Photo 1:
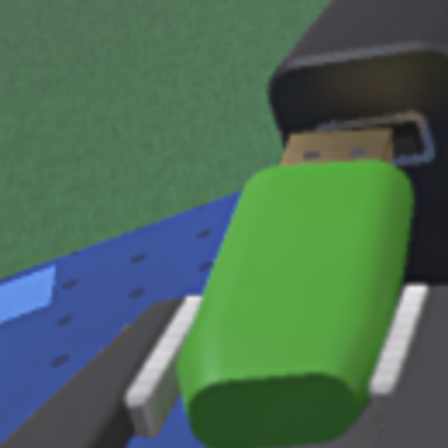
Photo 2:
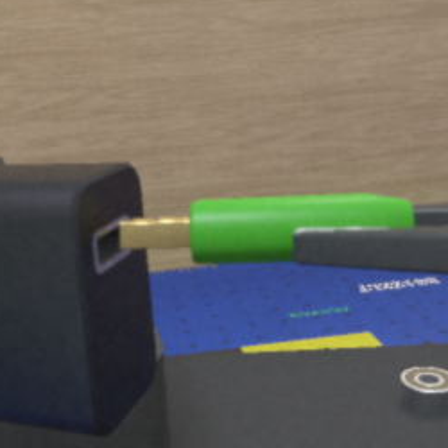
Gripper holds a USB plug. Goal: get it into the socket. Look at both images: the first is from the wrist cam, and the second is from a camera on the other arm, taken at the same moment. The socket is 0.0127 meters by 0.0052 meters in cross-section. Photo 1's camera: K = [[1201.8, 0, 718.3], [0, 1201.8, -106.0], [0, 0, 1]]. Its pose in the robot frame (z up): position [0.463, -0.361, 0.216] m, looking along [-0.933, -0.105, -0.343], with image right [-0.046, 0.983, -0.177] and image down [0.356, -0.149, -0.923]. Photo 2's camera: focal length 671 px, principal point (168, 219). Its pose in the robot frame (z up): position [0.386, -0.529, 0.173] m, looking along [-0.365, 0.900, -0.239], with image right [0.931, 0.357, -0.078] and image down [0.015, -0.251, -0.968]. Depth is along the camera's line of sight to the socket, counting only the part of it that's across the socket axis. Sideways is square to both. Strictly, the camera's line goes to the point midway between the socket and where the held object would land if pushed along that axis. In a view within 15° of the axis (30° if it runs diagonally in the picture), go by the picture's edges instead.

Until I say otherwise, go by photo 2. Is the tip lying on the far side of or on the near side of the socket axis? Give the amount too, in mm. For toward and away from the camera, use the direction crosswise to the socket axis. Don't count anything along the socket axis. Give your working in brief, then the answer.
Photo 2: tip at (127, 233), socket at (113, 243)
Photo 1: tip at (342, 146), socket at (374, 143)
Let g be the gap along the axis, d the offset away from photo 2's camera, and s the offset downward in photo 2
s ≈ -1.8 mm
In photo 2 it looks 2.4 mm out along the axis: 0.9 g + 0.44 d = 2.4
In photo 1 it looks -3.3 mm across the axis (right is positive): 0.91 d + 0.41 s = -3.3
Solving: g = 4.0 mm, d = -2.8 mm
Final answer: Near side, 2.8 mm
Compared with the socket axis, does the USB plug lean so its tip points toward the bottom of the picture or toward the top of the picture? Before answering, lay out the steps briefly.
Tip at (127, 233)
30 mm back along its center line: (304, 227)
If it were straight, that would be at (301, 237)
The difference has a component of 10.8 px toward the top of the picture
At about 6.2 px/mm, that's 10.8 / 6.2 = 1.7 mm
Its tail end leans asin(1.7 / 30) = 3° that way, so its tip points toward the bottom of the picture
Final answer: Down
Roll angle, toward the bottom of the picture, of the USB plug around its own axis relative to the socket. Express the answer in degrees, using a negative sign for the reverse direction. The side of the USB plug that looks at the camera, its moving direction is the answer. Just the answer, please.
-12
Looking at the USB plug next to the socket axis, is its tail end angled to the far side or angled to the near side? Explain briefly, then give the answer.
If it were straight, the USB plug would be seen about 65° from end-on
It's seen about 77° from end-on
Its tail end leans 77 - 65 = 12° to the far side, so its tip points to the near side
Final answer: Far side
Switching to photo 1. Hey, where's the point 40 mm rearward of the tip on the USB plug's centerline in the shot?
(285, 366)
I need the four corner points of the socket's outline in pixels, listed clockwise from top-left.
(321, 132), (417, 119), (427, 154), (333, 166)
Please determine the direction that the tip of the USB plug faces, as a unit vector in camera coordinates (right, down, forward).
[-0.16, -0.32, 0.93]
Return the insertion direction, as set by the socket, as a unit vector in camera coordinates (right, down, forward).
[0.05, -0.36, 0.93]
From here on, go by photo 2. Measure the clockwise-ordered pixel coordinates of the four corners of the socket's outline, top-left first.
(95, 239), (126, 220), (129, 247), (98, 268)
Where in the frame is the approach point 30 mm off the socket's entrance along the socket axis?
(279, 248)
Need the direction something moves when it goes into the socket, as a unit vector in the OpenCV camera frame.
[-0.93, -0.02, 0.36]
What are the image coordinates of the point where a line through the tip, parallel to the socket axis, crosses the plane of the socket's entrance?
(106, 233)
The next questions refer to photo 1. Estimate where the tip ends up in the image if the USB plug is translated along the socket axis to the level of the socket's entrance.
(353, 128)
